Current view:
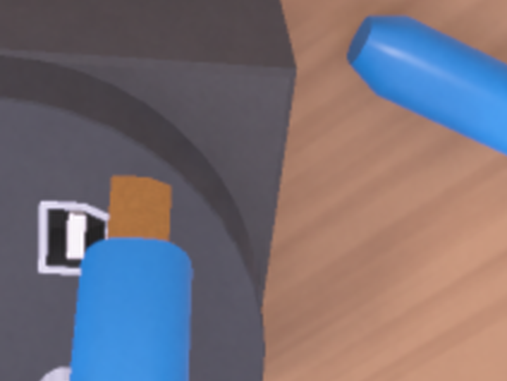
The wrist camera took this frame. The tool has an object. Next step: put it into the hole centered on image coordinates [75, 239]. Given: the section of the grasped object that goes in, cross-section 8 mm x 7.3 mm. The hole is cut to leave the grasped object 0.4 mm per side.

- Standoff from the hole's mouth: 12 mm
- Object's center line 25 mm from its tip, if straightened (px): (138, 299)
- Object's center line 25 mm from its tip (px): (130, 355)
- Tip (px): (141, 200)

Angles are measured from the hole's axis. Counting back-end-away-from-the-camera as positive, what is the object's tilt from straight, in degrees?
18 degrees

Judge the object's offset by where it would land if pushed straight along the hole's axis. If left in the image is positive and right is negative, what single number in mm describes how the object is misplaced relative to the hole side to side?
-8 mm

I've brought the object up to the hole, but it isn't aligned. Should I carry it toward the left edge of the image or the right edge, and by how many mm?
The left edge, 8 mm
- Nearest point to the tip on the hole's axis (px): (71, 282)

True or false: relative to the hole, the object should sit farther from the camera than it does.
True

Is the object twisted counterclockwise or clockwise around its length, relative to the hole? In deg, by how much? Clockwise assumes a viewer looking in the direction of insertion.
Counterclockwise, 2 deg
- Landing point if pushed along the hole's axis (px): (142, 160)
